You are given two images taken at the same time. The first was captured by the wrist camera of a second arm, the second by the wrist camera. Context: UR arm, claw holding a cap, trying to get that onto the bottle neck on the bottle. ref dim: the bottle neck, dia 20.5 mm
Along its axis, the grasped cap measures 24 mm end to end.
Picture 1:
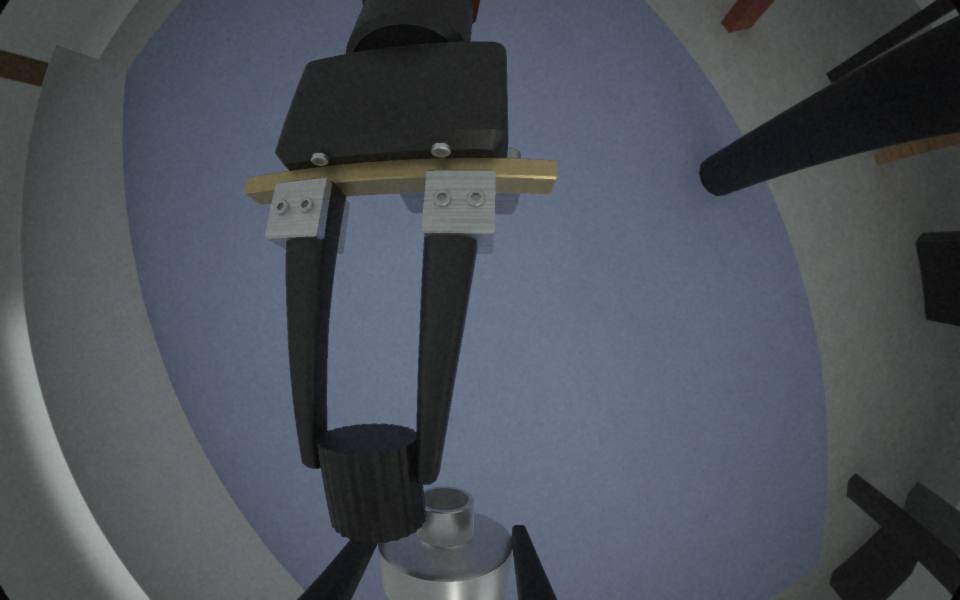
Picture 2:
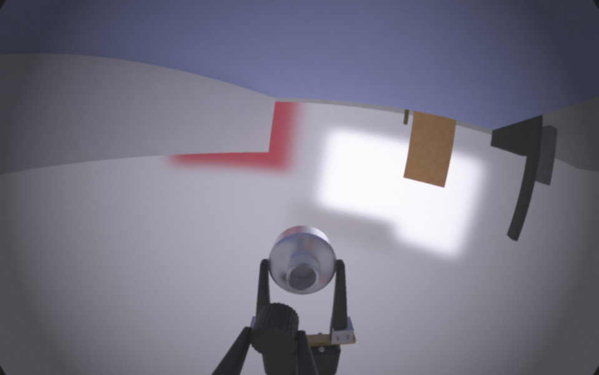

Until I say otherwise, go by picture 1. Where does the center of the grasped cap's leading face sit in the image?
(378, 517)
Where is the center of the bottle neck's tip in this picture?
(444, 498)
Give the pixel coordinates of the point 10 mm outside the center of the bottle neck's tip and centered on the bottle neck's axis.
(444, 473)
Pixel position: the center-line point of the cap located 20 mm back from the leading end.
(369, 452)
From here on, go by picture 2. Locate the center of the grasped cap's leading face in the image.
(278, 318)
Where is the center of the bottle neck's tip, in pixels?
(302, 277)
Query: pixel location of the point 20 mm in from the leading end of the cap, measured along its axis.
(273, 338)
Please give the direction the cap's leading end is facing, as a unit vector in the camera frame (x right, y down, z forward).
[0.07, -0.06, 1.00]
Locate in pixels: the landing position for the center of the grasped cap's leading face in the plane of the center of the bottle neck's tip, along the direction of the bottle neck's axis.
(279, 312)
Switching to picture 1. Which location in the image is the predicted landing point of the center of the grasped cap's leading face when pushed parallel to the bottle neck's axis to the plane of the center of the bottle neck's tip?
(380, 537)
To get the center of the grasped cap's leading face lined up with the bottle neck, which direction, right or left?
Right
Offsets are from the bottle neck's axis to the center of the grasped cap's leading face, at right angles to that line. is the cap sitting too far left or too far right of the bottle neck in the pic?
too far left
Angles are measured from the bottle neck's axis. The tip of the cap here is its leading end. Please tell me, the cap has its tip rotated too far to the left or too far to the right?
Too far to the right.
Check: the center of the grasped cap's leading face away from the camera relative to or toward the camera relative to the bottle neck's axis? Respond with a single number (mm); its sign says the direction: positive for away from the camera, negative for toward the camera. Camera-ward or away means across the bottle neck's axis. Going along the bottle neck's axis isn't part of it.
-24.4
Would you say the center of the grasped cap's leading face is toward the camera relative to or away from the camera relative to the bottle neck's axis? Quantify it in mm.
Toward, 24.4 mm
